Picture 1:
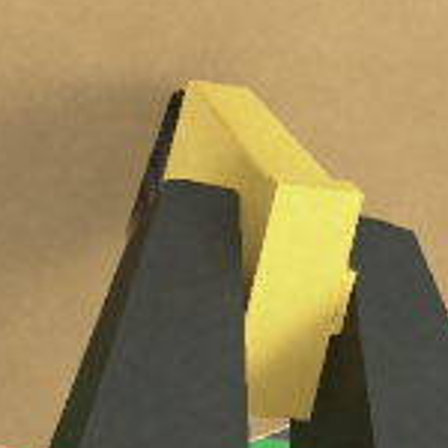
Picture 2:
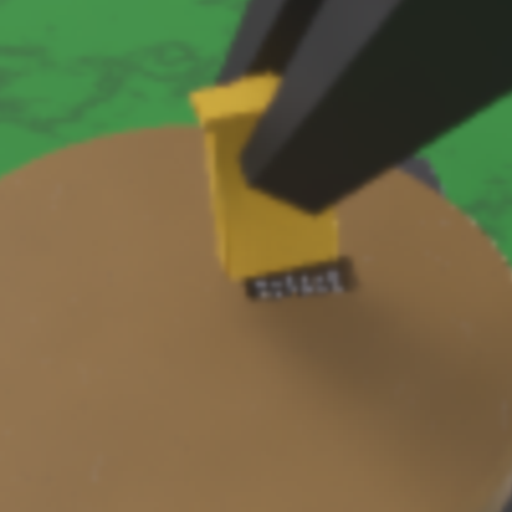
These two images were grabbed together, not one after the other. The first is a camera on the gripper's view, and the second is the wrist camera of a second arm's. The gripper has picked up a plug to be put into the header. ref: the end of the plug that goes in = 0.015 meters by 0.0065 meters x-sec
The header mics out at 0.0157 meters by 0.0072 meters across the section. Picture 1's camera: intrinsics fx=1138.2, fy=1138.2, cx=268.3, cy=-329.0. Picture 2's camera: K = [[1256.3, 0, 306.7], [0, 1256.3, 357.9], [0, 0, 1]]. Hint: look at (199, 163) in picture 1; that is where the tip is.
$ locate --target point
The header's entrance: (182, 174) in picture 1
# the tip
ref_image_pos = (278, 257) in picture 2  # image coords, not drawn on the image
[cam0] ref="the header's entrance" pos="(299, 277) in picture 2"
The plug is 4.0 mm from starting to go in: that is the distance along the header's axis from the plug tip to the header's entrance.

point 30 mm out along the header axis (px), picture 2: (316, 91)

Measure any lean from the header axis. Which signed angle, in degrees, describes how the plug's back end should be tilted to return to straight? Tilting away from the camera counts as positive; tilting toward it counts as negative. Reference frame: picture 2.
-6.3°

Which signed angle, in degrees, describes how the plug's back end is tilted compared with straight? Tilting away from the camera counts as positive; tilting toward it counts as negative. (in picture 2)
+6.3°
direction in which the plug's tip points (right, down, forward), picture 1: [-0.34, -0.01, 0.94]
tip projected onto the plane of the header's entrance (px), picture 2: (276, 279)

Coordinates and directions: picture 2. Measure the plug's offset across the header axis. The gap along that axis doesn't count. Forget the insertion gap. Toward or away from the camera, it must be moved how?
Away from the camera

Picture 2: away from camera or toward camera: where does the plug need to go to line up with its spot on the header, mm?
away from camera, 0.7 mm
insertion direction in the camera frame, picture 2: [-0.07, 0.69, 0.72]
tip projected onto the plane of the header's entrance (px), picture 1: (194, 143)
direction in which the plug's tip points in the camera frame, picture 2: [0.05, 0.76, 0.64]

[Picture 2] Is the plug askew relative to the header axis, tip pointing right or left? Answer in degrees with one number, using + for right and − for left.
7.4

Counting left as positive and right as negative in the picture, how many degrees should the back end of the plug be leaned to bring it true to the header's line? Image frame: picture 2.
-7.4°
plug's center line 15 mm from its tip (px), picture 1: (252, 241)

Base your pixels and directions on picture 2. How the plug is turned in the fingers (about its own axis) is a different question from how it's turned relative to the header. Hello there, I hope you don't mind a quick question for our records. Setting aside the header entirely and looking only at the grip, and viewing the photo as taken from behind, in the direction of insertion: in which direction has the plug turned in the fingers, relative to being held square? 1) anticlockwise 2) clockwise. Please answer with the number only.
1

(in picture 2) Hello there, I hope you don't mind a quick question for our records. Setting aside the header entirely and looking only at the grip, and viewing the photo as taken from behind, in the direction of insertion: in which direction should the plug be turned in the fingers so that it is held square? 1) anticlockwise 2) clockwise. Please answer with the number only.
2
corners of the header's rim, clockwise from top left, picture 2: (238, 265), (349, 254), (362, 289), (248, 301)
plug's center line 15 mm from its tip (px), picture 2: (270, 159)
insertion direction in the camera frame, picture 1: [-0.18, -0.06, 0.98]

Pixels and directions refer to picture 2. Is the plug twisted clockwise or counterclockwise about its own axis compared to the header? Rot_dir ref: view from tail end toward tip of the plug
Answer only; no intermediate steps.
counterclockwise

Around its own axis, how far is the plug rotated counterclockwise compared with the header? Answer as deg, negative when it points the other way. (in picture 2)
3.4
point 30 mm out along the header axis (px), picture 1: (228, 384)
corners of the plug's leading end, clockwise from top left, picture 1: (187, 78), (251, 87), (212, 247), (146, 241)

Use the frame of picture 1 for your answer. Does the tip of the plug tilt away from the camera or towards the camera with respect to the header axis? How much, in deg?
0.5° away

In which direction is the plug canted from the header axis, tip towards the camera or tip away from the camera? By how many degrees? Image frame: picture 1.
0.5° away
